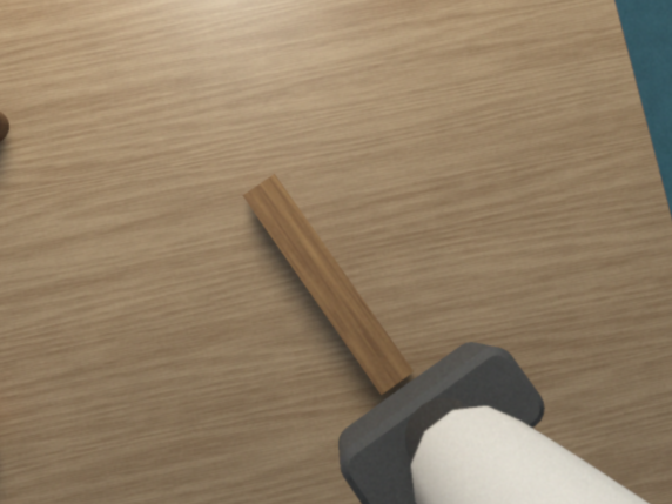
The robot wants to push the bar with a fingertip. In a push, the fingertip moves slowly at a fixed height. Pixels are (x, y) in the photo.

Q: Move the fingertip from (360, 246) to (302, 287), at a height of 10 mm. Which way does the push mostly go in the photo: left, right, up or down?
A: left

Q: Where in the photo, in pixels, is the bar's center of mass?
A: (327, 283)

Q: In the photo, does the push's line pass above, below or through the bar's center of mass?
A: Above it

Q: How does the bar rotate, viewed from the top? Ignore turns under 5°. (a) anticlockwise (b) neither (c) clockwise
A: a
